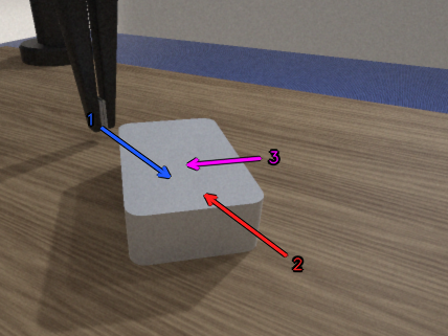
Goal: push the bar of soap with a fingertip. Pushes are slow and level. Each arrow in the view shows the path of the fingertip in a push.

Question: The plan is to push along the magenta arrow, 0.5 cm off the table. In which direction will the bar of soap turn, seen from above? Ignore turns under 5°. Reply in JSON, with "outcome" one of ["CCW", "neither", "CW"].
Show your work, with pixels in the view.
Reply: The push goes from [259, 158] to [188, 164].
In the view, it goes mostly left.
The center of mass is at [179, 177]. Projected to the push's height, it's at [179, 191].
The push's line passes above the center of mass.
Pushing left, above the center of mass, turns it counterclockwise.
Answer: {"outcome": "CCW"}
